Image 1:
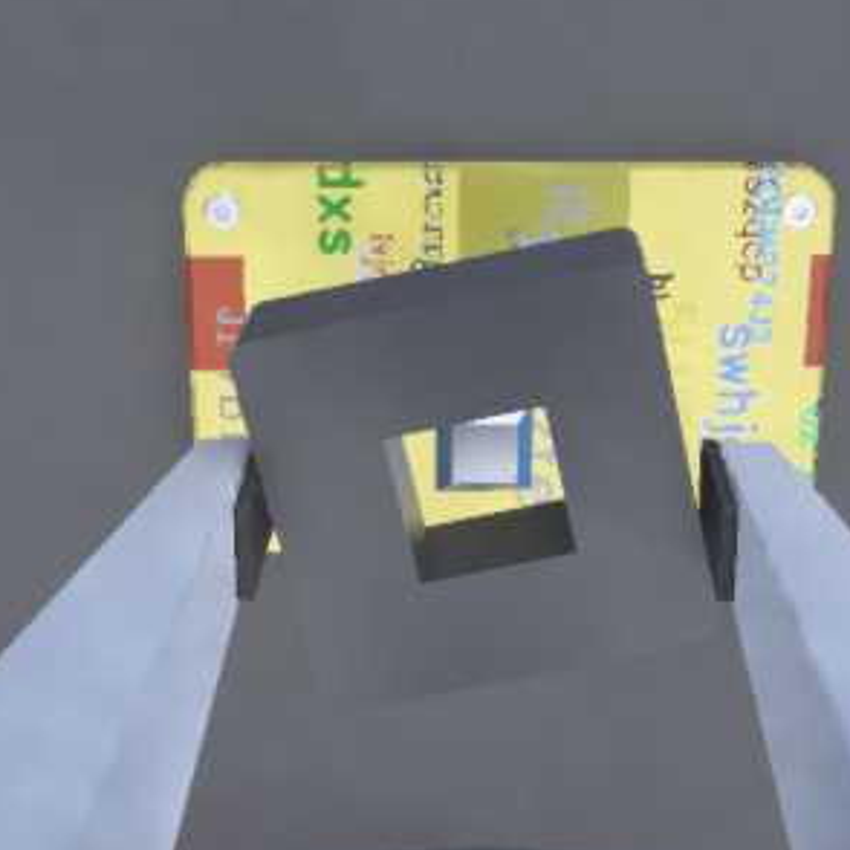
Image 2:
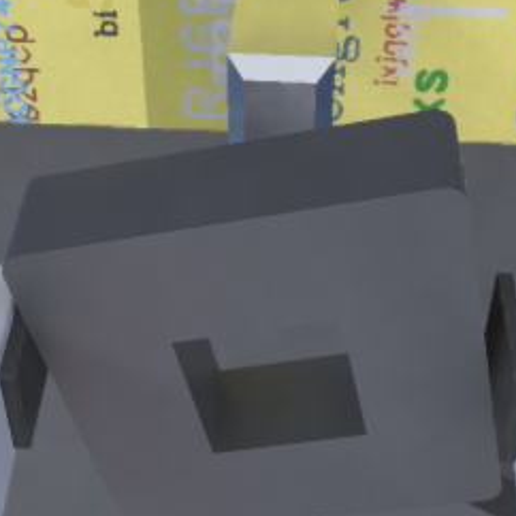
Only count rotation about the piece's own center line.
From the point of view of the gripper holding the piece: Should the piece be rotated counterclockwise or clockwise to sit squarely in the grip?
clockwise
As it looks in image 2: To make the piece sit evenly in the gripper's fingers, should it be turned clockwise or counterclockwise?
clockwise
